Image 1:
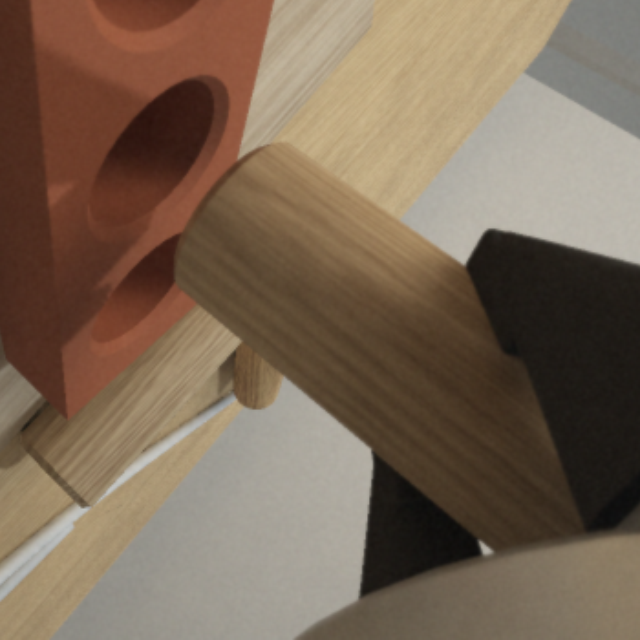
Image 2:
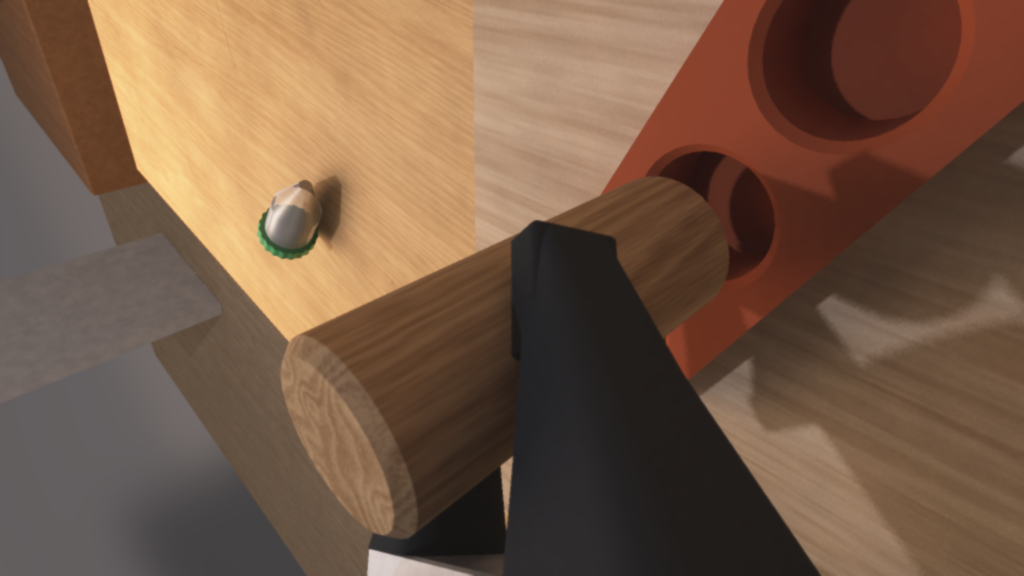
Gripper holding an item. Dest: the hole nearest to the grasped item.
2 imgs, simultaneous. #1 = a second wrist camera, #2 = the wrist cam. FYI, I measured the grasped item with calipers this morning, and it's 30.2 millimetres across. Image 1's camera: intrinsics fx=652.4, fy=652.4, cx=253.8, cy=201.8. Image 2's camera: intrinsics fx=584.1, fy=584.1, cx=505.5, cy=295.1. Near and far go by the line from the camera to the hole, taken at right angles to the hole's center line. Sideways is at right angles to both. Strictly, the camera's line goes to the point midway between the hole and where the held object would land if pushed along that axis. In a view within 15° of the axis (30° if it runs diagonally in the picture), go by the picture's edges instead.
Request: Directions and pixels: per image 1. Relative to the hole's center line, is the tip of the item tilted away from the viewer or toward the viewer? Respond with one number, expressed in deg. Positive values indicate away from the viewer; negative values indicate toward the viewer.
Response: 0
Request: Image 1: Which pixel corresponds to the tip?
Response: (228, 210)
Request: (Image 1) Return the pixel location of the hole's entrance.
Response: (163, 162)
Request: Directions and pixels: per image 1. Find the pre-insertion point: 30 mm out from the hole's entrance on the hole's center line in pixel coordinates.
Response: (298, 264)
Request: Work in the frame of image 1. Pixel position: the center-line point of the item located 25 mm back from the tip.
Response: (348, 302)
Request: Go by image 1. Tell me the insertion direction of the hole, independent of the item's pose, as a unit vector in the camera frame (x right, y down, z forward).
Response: [-0.76, -0.57, 0.30]
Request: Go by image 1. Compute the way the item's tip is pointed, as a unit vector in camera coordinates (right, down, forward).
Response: [-0.76, -0.57, 0.30]
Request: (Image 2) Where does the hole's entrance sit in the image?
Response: (702, 221)
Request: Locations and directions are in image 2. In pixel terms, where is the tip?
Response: (665, 244)
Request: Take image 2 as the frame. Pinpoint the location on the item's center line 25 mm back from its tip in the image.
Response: (592, 288)
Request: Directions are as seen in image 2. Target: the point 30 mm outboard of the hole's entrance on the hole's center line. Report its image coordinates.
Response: (624, 268)
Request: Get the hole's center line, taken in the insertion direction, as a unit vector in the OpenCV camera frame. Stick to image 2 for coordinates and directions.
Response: [0.71, -0.38, 0.60]
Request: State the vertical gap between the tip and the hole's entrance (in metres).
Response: 0.0151 m
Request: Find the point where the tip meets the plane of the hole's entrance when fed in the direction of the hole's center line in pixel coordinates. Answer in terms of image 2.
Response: (701, 222)
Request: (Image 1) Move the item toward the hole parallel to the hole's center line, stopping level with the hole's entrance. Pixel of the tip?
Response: (163, 161)
